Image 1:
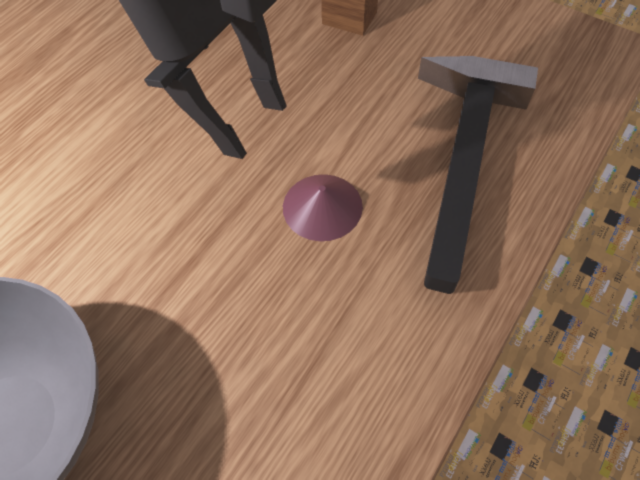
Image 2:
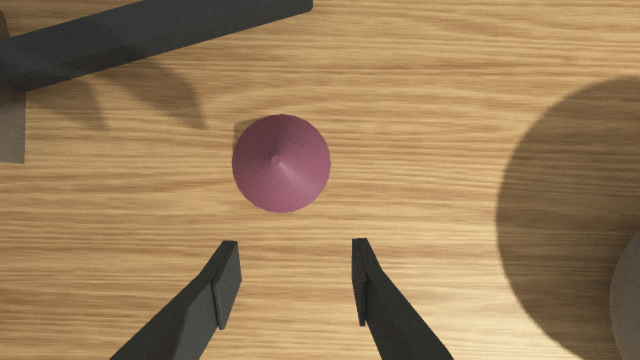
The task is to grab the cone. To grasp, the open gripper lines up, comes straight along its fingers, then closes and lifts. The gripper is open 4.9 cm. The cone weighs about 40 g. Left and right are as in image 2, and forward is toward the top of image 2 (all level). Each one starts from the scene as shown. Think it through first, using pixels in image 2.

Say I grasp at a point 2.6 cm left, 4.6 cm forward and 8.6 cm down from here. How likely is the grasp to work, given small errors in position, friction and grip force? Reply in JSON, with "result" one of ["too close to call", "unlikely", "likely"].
Open fingertips: (233, 167) and (301, 166)
Their height above the table: 0.6 cm
Way in: a finger hits the cone at (302, 175).
Answer: {"result": "unlikely"}

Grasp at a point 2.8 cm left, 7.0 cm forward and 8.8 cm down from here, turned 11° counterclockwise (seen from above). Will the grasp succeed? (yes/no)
Open fingertips: (232, 141) and (299, 127)
Their height above the table: 0.4 cm
Way in: a finger hits the cone at (302, 144).
Answer: no

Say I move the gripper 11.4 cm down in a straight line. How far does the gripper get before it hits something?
Path of the gripper's tip: (295, 259) to (305, 226)
Height above the table: 9.2 cm to -2.1 cm
After 9.0 cm, a finger hits the table at (346, 242).
Answer: About 9.0 cm

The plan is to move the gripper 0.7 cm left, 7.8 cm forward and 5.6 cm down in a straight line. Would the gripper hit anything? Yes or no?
Path of the gripper's tip: (295, 259) to (291, 112)
Height above the table: 9.2 cm to 3.6 cm
Nothing is in the way.
Answer: No
